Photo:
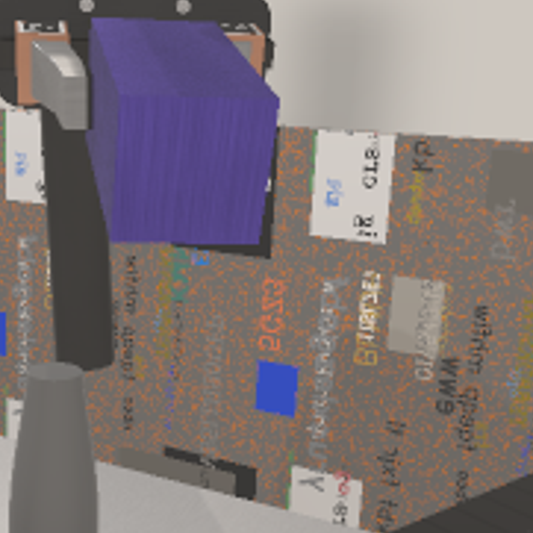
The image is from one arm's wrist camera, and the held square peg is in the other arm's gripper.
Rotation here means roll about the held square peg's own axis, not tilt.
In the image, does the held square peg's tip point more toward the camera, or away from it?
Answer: Toward
